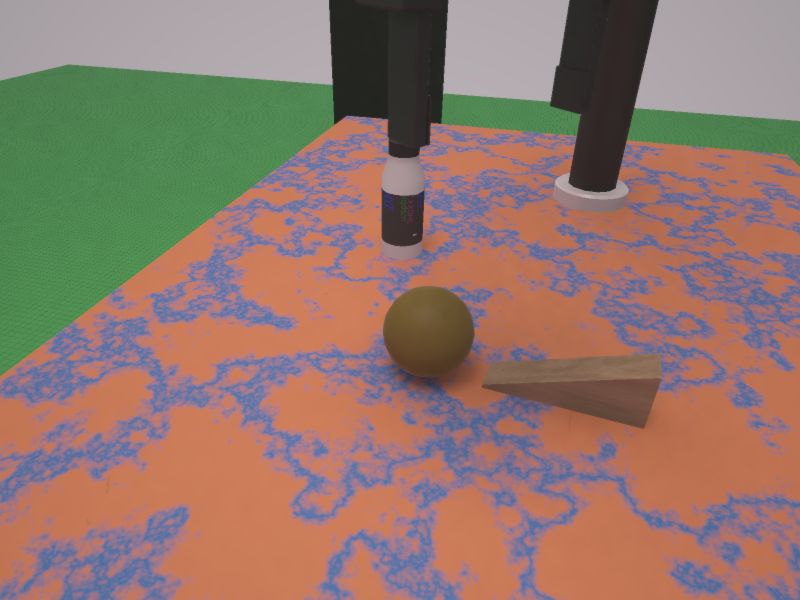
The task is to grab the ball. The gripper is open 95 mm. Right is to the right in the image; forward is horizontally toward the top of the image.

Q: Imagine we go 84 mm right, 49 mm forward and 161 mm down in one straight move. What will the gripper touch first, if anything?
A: Nothing
